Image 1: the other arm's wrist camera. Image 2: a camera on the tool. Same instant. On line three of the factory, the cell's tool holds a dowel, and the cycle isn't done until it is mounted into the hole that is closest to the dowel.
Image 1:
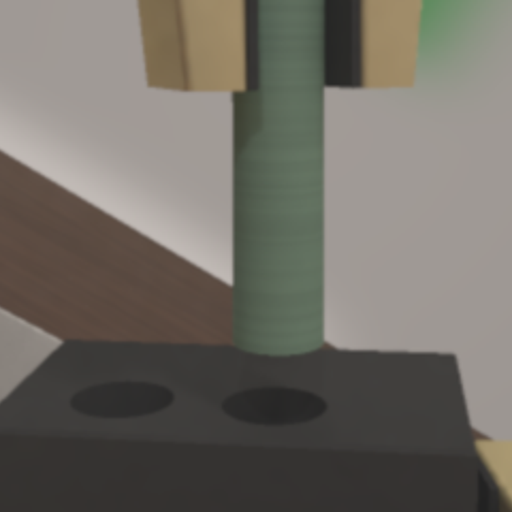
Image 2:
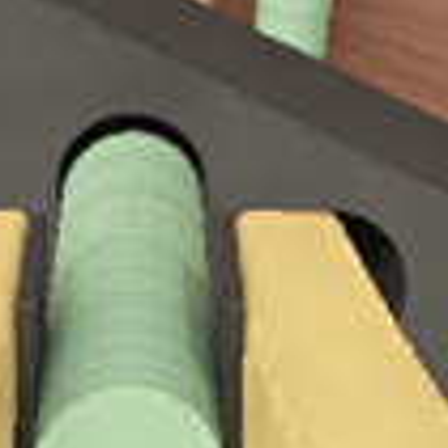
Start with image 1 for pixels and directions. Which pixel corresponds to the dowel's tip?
[278, 340]

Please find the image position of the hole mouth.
[274, 405]

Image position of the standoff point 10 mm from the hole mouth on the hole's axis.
[274, 322]

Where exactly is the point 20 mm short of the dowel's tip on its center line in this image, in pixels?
[278, 172]

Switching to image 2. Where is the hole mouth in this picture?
[131, 188]

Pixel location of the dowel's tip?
[132, 201]

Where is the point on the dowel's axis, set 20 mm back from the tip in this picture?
[130, 294]

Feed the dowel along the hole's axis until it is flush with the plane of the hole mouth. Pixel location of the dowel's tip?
[132, 169]

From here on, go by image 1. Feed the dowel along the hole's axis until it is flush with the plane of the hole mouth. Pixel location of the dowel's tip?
[278, 410]

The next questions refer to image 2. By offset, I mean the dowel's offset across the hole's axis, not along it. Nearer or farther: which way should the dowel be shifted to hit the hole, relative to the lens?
Farther

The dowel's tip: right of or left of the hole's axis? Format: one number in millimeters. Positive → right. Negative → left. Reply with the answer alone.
0.1

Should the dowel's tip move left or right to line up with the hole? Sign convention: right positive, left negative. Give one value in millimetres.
-0.1
